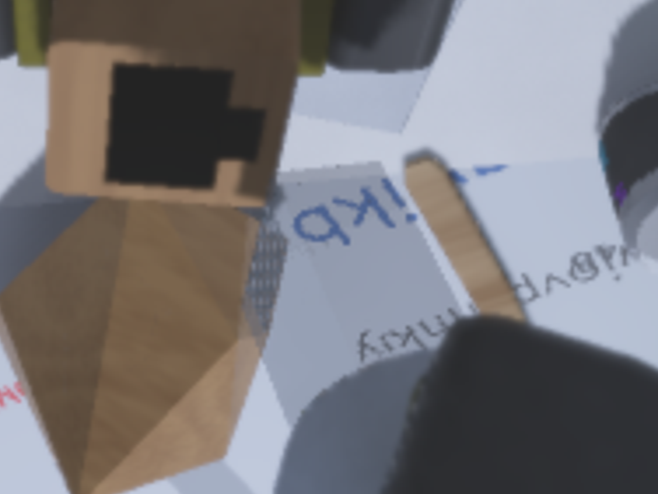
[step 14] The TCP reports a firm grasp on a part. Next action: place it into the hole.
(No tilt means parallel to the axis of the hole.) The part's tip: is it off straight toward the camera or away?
Away, by 7°.

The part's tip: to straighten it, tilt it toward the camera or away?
Toward, by 7°.

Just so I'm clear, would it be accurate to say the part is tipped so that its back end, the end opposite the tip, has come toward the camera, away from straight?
Yes

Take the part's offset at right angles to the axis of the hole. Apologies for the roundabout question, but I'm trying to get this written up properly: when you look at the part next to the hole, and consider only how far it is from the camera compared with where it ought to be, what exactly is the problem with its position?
It's too far from the camera

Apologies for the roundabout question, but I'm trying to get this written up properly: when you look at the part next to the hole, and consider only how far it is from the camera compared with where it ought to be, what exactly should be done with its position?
Move it closer to the camera

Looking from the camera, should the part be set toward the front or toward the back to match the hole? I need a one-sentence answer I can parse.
It should be set toward the front.

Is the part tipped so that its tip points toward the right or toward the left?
Its tip points toward the left.

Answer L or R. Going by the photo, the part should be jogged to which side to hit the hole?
L

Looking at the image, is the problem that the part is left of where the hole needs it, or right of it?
It's right of it.

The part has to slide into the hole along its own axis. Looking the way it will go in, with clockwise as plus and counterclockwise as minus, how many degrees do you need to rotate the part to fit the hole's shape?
-4°

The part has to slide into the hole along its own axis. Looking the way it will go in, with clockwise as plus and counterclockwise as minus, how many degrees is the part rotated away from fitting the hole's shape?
+4°
